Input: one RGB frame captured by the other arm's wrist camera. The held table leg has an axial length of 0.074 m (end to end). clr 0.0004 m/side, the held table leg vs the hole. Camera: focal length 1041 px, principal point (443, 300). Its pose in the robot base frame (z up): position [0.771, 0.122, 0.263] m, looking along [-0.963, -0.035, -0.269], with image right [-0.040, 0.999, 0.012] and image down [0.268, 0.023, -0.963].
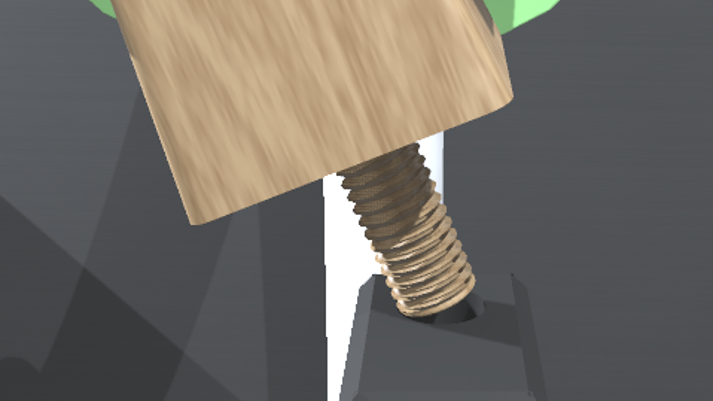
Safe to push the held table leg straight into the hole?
Not yet. Swing the held table leg's rear end 21.8 degrees to the right, pivoting on its tip. Move the held table leg 1.3 mm away from the viewer. Then guide it straight in.
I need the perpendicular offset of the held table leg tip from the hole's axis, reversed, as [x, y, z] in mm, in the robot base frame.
[-1.3, 0.3, 0.2]
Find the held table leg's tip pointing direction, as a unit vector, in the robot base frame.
[-0.18, 0.38, -0.91]
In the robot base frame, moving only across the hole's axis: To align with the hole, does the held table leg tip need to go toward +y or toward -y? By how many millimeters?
0.3 mm +y
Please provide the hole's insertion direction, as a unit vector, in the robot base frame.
[-0.15, 0.01, -0.99]
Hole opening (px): (441, 305)
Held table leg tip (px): (438, 295)
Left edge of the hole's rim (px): (396, 305)
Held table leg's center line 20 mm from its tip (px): (370, 142)
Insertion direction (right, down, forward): [0.00, 0.91, 0.41]
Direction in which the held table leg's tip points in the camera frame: [0.37, 0.84, 0.40]
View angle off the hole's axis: 65.5 degrees
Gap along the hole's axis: 1.8 mm
